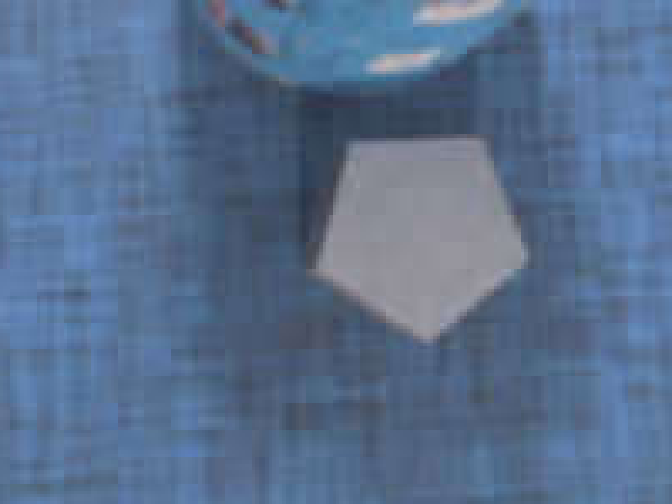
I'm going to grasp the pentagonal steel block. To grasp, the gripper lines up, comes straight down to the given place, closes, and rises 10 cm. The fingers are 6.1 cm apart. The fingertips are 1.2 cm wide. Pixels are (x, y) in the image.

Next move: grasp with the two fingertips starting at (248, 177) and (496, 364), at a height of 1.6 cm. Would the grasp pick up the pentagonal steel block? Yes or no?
Yes
